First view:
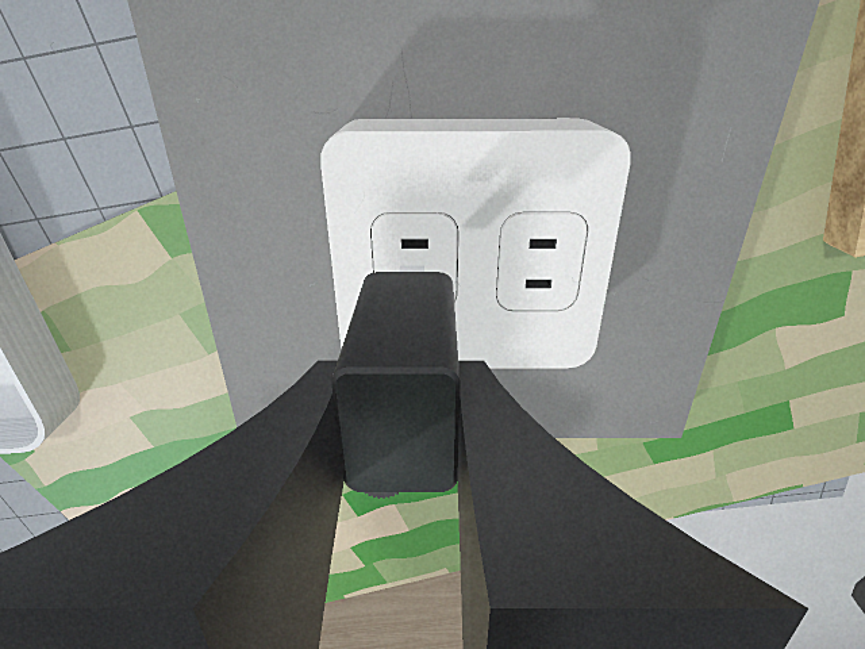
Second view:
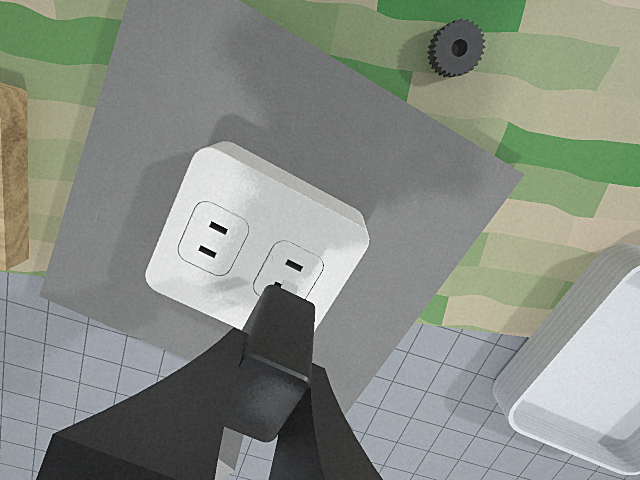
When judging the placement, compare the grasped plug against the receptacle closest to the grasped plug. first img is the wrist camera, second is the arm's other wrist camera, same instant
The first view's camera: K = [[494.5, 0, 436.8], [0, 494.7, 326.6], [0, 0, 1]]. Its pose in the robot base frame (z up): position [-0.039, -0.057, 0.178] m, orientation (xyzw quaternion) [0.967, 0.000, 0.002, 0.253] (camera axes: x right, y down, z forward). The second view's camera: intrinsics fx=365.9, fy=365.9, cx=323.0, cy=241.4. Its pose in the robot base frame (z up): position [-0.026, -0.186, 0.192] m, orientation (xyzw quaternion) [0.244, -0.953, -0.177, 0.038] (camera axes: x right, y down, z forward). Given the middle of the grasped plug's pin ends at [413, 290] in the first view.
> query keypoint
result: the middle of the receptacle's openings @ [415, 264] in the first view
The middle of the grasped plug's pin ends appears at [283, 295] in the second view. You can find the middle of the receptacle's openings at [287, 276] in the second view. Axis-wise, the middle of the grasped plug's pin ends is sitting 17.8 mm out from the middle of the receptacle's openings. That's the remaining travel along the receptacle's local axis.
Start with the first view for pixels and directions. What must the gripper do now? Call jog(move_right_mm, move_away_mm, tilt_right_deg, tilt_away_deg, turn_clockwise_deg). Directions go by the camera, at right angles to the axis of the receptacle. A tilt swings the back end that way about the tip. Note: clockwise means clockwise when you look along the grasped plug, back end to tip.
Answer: jog(0.0, -0.1, 0, 0, 0)
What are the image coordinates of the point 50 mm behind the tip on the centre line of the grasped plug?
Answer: [400, 410]
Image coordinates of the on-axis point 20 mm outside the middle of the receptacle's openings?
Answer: [412, 293]
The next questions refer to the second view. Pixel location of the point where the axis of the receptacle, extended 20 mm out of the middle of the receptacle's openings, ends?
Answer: [282, 298]
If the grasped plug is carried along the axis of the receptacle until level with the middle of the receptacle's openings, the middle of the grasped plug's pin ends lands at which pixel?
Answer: [287, 276]
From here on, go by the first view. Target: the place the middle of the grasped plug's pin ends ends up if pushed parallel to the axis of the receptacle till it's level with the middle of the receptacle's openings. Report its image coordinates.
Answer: [415, 265]
